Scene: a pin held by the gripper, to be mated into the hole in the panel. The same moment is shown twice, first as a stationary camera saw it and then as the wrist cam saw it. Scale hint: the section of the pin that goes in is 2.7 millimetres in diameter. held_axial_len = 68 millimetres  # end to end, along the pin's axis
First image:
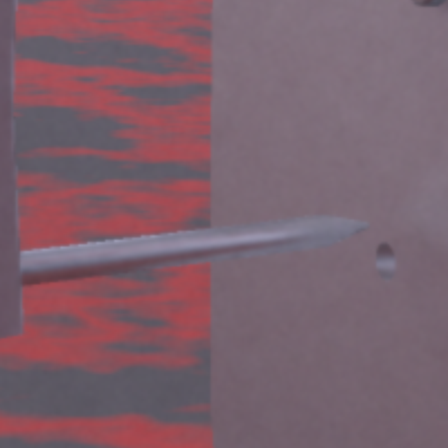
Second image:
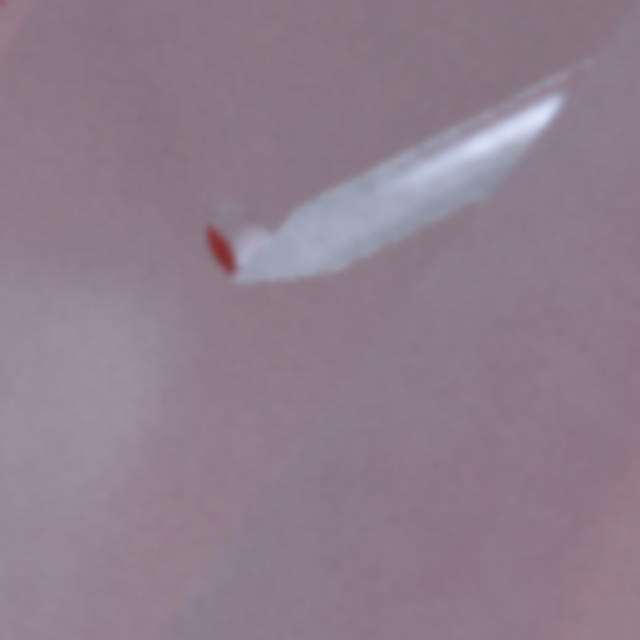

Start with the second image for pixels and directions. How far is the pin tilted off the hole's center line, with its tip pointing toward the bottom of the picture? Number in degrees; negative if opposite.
-2
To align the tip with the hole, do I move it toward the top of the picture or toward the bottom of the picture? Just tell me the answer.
Up
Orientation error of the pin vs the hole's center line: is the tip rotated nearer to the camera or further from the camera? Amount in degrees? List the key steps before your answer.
Tip at (237, 278)
10 mm back along its center line: (439, 177)
If it were straight, that would be at (425, 175)
The difference has a component of 11.3 px further from the camera
At about 18.06 px/mm, that's 11.3 / 18.06 = 0.6 mm
Its back end leans asin(0.6 / 10) = 3° that way, so its tip points nearer to the camera
Final answer: Nearer, 3°
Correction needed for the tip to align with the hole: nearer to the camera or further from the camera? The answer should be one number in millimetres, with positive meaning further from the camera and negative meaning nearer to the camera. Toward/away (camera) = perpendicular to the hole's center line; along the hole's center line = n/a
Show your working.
The second image: tip at (237, 278), hole at (239, 242)
The first image: tip at (368, 225), hole at (385, 261)
Let g be the gap along the axis, d the offset away from the second image's camera, and s the offset downward in the second image
s ≈ 1.2 mm
In the second image it looks -0.7 mm out along the axis: 0.74 g + 0.67 d = -0.7
In the first image it looks -3.1 mm across the axis (down is positive): 0.77 d - 0.64 s = -3.1
Solving: g = 1.8 mm, d = -3.0 mm
Final answer: 3.0
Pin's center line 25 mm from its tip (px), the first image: (91, 260)
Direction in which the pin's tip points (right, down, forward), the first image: [0.83, -0.18, 0.53]
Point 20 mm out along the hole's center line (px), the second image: (616, 33)
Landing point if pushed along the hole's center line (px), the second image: (203, 297)
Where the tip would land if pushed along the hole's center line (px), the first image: (387, 223)
